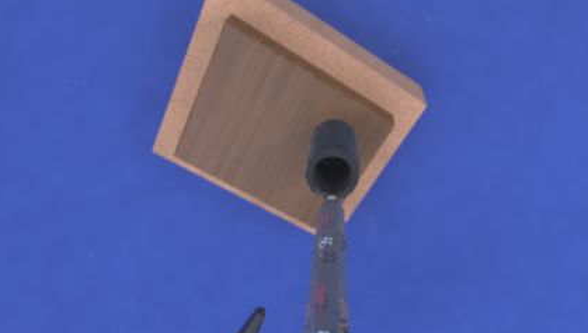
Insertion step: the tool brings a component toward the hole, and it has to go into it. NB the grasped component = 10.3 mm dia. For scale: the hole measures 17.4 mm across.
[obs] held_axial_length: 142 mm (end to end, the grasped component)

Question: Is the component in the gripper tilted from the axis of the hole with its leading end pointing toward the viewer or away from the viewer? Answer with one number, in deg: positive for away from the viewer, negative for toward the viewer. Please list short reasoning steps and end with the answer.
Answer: If it were straight, the component would be seen about 28° from end-on
It's seen about 16° from end-on
Its back end leans 28 - 16 = 12° toward the viewer, so its leading end points away from the viewer
Answer: 12
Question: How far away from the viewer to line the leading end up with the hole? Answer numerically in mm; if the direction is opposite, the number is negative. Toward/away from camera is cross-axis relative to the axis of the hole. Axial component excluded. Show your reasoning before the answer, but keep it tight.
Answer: Leading end at (331, 196), hole at (332, 175)
Gap along the axis ≈ 10.0 mm
Pushed straight in, it lands at (332, 185)
Its miss has a component of 9.3 px away from the viewer
Scale that way ≈ 2.15 px/mm
Offset = 9.3 / 2.15 = 4.3 mm
Answer: -4.3
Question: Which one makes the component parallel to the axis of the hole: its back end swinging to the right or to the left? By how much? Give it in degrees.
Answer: 0°
